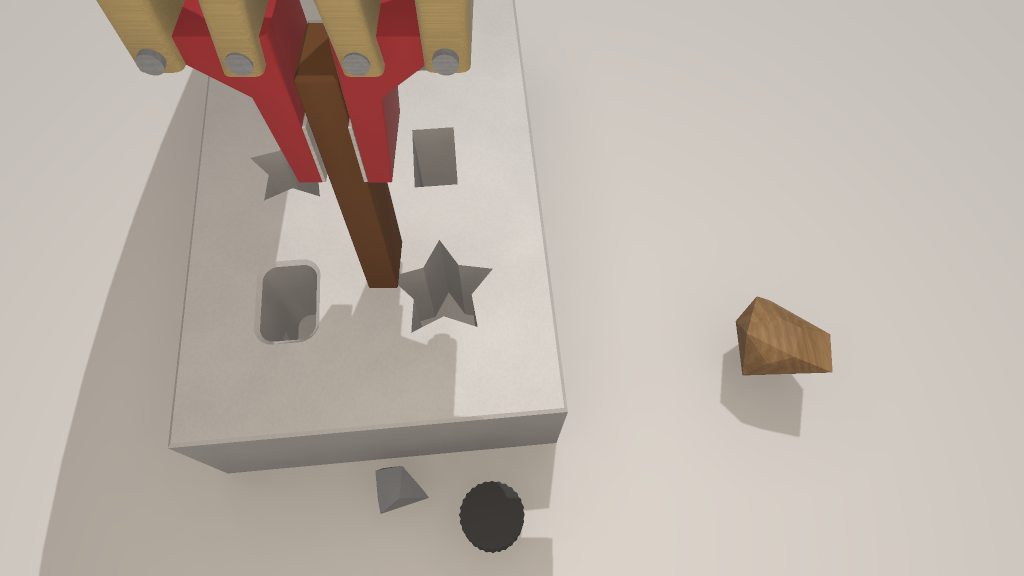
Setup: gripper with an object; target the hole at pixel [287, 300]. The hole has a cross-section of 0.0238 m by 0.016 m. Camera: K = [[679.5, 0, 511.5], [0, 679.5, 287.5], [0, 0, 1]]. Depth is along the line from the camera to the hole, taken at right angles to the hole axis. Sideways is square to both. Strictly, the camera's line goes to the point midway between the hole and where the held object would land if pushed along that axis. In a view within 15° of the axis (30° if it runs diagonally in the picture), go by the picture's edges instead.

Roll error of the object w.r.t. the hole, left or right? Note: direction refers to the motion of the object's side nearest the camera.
left

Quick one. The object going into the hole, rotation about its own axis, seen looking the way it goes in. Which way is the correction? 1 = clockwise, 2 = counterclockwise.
2

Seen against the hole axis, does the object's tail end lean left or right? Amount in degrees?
right, 2.4°

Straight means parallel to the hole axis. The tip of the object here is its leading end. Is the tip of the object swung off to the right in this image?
No.

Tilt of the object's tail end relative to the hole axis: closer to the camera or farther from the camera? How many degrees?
farther, 5.5°

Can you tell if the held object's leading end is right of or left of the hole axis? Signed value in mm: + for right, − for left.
29.3

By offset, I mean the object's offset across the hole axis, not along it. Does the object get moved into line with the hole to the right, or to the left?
left

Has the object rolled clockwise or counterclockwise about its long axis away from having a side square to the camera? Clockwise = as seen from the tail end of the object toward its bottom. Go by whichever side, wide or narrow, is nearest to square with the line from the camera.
clockwise
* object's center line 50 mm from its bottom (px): (350, 147)
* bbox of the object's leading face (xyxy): [371, 243, 400, 287]
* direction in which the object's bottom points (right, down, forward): [0.00, 0.50, 0.87]
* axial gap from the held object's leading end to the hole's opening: 7.3 mm
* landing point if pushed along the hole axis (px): (390, 275)
